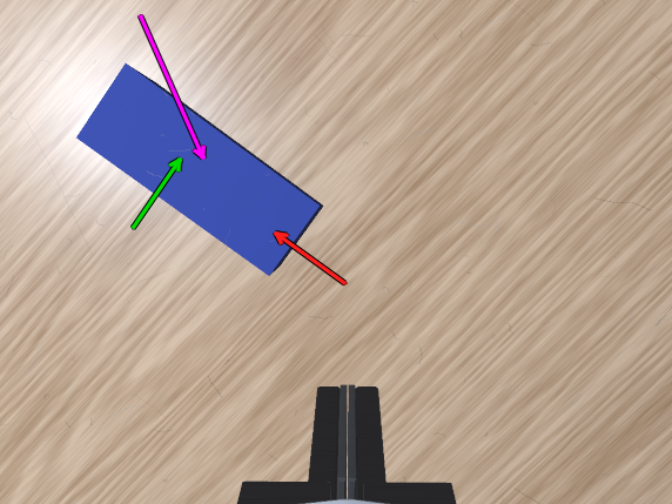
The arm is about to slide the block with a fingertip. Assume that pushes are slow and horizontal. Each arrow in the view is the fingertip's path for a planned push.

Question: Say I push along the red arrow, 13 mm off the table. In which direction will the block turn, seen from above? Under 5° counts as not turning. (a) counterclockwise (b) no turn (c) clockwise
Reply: b
